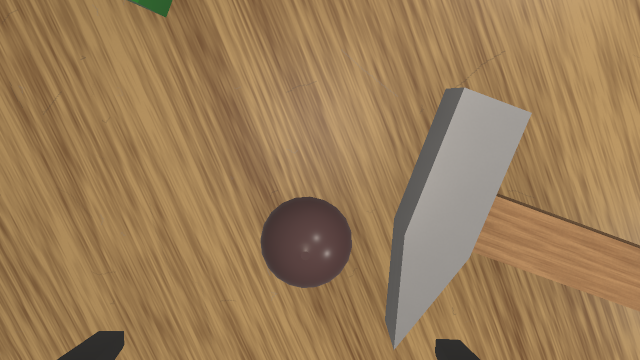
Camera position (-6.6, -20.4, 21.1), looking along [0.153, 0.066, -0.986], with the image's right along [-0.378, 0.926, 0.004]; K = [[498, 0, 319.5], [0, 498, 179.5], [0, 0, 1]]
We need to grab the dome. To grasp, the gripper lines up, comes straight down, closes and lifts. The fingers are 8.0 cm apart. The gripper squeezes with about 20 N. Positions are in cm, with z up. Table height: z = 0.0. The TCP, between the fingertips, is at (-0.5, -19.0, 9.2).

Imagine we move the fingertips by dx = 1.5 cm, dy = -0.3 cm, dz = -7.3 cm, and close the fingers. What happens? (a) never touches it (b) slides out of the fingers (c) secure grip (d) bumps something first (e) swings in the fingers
a

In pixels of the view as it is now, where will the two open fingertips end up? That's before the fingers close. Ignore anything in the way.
(173, 280) and (371, 285)
